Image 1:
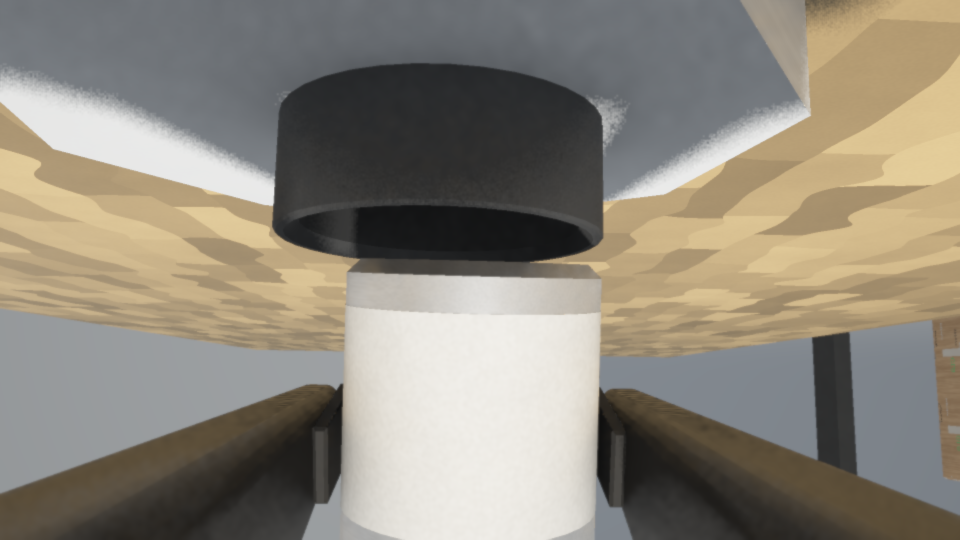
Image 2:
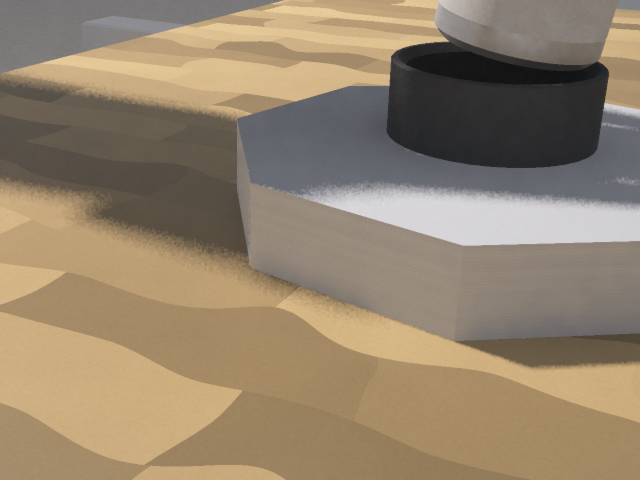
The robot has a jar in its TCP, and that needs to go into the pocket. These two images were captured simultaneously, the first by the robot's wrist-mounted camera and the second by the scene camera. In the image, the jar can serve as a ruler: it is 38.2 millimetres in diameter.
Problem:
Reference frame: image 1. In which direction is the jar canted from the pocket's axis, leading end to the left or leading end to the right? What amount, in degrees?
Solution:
0°
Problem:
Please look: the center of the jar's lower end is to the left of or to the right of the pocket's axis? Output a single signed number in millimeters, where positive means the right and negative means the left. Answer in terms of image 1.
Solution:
5
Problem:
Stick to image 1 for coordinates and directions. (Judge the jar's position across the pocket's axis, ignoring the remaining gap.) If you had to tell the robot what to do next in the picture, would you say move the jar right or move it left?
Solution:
I'd say move it left.
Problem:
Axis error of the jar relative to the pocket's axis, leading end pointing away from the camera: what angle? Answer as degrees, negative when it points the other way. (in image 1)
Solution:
-9
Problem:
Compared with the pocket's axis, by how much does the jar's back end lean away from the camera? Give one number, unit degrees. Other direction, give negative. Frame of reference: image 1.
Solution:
9
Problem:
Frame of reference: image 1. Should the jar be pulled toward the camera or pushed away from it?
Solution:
pulled
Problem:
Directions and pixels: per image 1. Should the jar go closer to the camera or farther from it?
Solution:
Closer
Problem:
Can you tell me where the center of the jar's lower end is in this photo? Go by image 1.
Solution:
(474, 261)
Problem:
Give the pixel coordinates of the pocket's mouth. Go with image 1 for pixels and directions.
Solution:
(439, 240)
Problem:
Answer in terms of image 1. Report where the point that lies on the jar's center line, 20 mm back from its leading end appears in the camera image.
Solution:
(471, 393)
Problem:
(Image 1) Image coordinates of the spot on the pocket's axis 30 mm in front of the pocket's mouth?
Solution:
(434, 445)
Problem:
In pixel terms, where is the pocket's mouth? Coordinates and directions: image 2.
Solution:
(498, 61)
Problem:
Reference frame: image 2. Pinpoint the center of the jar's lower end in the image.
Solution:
(514, 46)
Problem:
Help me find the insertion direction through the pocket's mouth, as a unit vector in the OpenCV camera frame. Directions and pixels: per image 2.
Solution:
[-0.03, 0.92, 0.39]
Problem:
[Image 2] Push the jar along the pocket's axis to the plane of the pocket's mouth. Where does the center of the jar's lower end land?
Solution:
(512, 58)
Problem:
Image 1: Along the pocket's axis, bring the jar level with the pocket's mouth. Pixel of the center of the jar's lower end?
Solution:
(474, 243)
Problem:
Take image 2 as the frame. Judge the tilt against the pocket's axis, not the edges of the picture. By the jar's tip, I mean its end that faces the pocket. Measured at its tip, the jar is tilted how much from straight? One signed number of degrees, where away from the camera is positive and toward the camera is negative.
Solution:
+3°
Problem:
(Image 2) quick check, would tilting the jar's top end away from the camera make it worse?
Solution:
no
